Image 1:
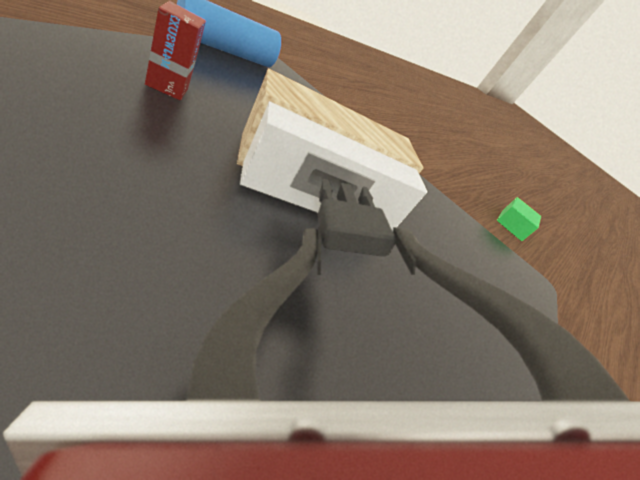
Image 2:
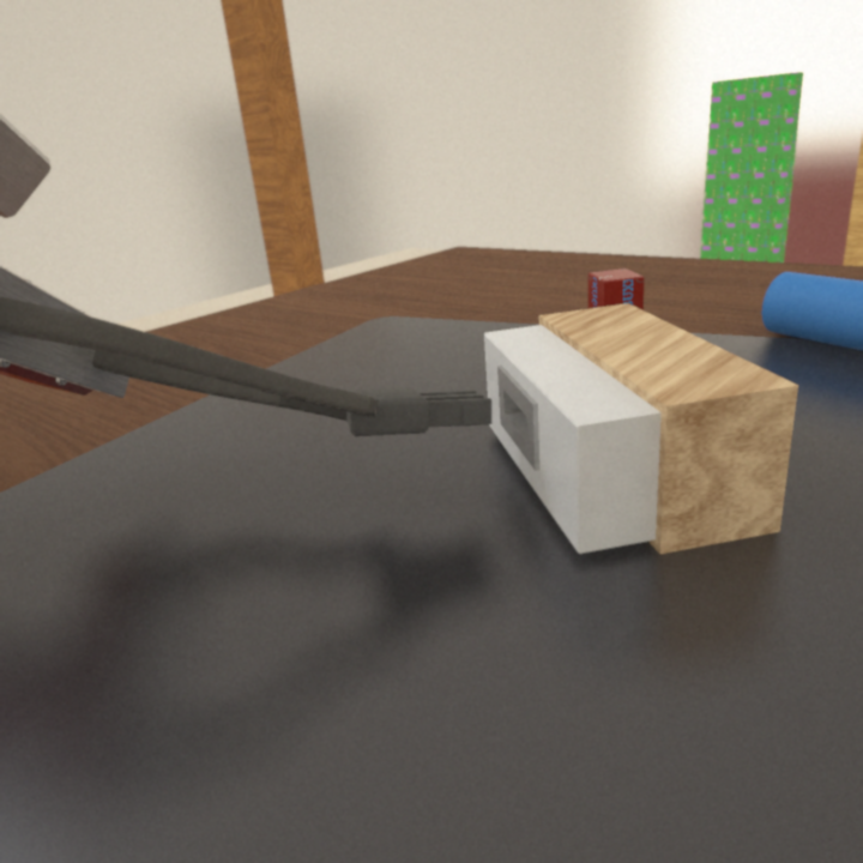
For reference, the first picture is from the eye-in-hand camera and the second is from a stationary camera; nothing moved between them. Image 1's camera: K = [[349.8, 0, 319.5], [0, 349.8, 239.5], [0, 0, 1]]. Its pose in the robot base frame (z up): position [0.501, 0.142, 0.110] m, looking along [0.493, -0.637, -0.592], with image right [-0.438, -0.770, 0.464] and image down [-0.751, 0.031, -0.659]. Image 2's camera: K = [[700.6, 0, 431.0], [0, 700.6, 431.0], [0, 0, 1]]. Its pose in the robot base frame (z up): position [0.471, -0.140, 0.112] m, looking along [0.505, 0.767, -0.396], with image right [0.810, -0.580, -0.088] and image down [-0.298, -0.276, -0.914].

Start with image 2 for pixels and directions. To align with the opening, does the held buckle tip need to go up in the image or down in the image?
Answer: down
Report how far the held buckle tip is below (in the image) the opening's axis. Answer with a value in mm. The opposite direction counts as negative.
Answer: -4.3
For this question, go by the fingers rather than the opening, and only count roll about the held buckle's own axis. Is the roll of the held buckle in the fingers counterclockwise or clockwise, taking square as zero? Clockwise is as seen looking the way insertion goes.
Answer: clockwise
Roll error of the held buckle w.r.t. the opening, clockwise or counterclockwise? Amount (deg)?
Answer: counterclockwise, 12°
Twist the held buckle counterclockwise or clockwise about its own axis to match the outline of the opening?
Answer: clockwise
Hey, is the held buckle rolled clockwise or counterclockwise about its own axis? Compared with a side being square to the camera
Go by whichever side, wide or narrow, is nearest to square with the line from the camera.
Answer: clockwise
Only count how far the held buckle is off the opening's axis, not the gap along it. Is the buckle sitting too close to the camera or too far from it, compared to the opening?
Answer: Too close
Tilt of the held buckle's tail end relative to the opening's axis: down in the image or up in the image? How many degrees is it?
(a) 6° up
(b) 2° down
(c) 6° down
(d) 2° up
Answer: a
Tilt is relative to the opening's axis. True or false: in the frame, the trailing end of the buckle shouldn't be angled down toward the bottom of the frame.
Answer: False
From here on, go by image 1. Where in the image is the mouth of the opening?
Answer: (332, 184)
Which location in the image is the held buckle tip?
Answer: (343, 190)
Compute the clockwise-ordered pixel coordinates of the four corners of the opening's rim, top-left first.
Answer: (314, 168), (359, 186), (350, 199), (306, 181)
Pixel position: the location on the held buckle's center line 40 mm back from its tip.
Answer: (359, 240)
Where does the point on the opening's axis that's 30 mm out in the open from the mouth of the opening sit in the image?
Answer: (339, 222)
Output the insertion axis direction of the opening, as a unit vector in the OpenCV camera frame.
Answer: [-0.07, -0.69, 0.72]
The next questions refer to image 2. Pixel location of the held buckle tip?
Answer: (482, 406)
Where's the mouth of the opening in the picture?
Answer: (515, 415)
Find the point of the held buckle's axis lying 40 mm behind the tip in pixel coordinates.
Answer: (356, 412)
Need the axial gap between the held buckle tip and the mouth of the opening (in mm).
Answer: 10.9 mm
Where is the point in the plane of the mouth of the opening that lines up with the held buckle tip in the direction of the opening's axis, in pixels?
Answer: (515, 401)
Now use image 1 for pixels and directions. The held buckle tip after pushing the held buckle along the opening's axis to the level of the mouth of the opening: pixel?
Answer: (340, 177)
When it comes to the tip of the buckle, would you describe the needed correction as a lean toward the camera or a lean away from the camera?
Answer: Toward
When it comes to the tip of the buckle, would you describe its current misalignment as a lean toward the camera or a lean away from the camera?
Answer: Away
